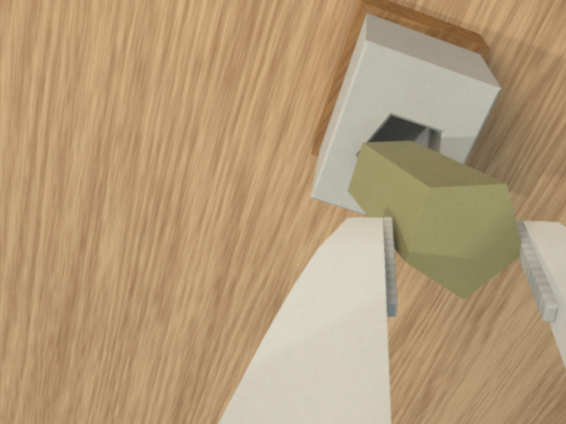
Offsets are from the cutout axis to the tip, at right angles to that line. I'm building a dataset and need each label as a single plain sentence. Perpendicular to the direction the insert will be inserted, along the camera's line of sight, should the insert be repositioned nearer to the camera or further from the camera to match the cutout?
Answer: It should be repositioned nearer to the camera.

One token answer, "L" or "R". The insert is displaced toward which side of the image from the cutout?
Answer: L

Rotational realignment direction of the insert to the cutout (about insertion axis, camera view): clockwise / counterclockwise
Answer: clockwise

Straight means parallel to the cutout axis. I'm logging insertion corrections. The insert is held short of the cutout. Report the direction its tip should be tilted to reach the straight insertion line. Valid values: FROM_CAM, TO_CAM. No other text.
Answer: TO_CAM

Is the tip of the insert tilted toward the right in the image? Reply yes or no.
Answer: no

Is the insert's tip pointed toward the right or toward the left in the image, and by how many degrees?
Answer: Toward the left, 13°

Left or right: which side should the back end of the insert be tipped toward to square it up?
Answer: Left
